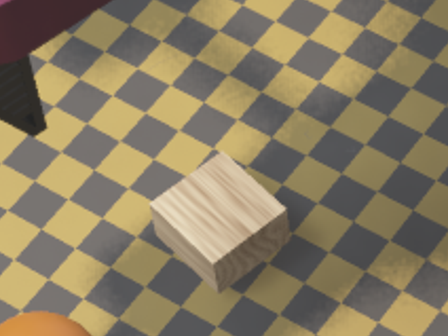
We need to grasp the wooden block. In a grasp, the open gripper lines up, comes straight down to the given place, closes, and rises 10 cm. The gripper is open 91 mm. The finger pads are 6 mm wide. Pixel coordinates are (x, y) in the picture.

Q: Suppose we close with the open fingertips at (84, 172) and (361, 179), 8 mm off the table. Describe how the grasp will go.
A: It slips out as the fingers close.
